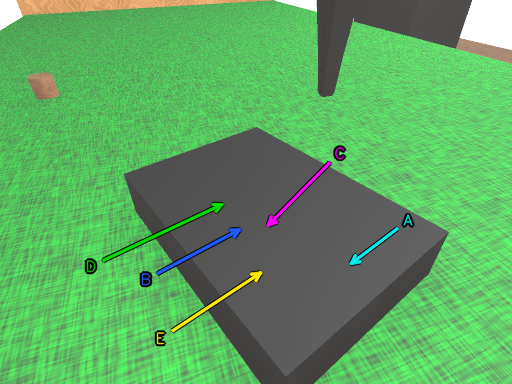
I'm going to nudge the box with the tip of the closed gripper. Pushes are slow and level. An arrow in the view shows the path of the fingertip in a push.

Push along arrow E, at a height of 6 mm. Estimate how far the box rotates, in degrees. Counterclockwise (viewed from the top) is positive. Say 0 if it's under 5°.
11
